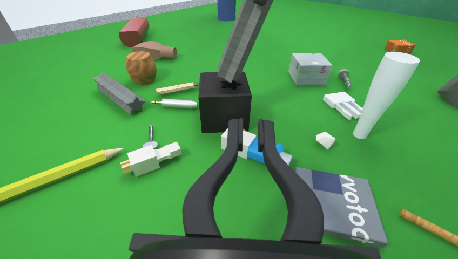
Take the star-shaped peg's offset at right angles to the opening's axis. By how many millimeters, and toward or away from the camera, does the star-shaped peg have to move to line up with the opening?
5 mm toward the camera.

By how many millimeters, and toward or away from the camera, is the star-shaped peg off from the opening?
5 mm away from the camera.

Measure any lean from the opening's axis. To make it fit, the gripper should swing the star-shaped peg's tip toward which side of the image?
Right

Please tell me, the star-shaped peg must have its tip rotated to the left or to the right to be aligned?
To the right.

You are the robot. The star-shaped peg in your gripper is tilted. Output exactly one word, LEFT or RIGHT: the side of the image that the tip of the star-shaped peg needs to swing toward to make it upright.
RIGHT

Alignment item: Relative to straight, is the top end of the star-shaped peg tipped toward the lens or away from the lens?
The top end is tipped 7° away from the lens.

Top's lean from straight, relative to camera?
7° away from the camera.

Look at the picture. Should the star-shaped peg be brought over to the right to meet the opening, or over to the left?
right

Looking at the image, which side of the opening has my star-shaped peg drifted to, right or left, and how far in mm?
Left, 5 mm

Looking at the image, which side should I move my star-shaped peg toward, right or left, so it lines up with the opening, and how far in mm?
Right, 5 mm
